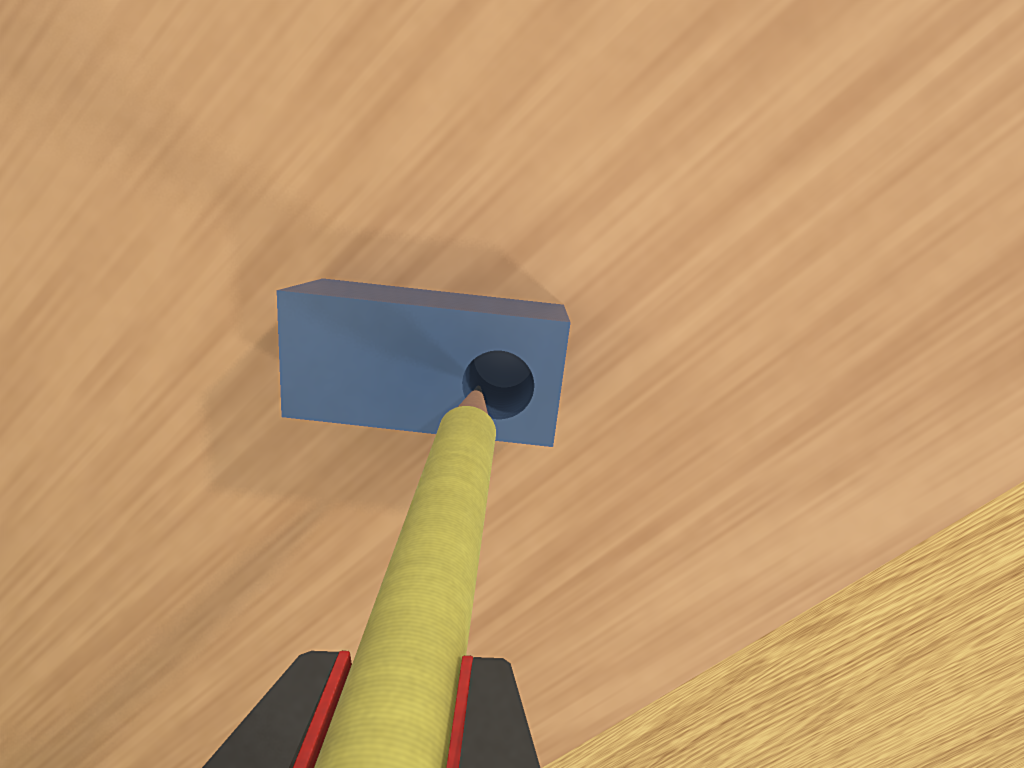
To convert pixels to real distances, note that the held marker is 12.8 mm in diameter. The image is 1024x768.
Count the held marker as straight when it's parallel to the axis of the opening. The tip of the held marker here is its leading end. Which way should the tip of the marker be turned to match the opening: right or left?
Right
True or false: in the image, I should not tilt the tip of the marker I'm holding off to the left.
True
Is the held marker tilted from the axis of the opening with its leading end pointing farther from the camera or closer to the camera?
Closer
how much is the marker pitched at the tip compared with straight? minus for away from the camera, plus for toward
+5°
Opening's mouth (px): (498, 385)
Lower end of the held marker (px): (478, 387)
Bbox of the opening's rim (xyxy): [462, 350, 534, 419]
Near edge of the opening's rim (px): (507, 351)
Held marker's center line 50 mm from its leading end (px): (451, 497)
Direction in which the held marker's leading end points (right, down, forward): [0.03, -0.38, 0.92]
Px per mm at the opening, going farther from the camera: 3.5
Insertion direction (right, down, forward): [0.04, -0.30, 0.95]
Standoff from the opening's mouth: 2.9 mm
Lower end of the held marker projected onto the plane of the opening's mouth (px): (479, 384)
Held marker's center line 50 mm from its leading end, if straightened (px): (449, 475)
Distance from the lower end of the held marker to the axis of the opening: 5.1 mm
